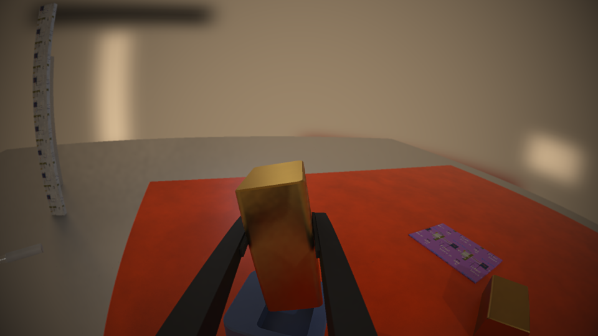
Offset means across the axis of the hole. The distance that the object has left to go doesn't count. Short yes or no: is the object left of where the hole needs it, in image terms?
No
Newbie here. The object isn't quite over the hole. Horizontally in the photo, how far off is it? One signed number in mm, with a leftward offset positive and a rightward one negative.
-2.0 mm
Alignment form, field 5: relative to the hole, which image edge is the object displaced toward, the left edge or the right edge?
Right edge
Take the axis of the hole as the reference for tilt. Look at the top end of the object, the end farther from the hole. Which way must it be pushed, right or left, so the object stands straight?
Right
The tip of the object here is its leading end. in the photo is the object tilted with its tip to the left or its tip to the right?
right
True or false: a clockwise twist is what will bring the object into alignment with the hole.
True
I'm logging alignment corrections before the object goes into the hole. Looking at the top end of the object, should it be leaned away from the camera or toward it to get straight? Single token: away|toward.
toward
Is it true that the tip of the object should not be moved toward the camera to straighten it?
Yes
